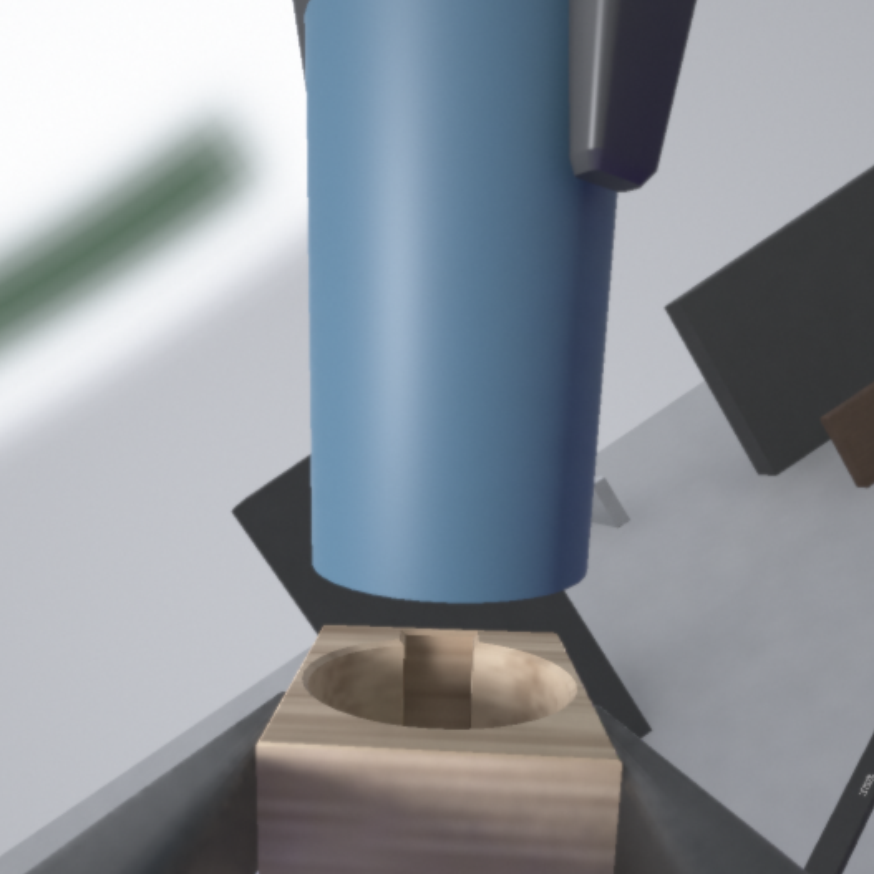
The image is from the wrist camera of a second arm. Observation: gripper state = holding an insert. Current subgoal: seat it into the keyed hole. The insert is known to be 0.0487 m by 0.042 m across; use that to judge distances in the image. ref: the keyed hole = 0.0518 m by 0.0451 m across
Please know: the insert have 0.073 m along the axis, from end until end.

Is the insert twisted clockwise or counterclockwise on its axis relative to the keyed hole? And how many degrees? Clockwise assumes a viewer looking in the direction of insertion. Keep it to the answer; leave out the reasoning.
Clockwise, 29°
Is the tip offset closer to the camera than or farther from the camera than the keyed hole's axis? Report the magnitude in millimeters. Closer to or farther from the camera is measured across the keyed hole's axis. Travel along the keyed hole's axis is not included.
Closer, 10.6 mm
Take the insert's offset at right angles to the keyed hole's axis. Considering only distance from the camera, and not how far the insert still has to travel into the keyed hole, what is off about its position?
It is too close to the camera
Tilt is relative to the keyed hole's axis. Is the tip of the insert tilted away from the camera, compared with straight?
Yes
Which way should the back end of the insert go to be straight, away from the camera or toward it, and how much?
Away from the camera, 4 degrees.
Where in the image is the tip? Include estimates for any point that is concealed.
(447, 561)
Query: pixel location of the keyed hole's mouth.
(437, 676)
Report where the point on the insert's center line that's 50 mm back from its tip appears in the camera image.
(459, 213)
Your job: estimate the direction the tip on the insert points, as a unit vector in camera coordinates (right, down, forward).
[-0.01, 0.96, 0.27]
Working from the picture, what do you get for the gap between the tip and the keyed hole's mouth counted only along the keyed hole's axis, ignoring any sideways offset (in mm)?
22.4 mm
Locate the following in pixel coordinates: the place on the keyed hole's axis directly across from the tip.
(441, 549)
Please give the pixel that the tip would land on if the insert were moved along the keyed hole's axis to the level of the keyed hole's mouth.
(443, 698)
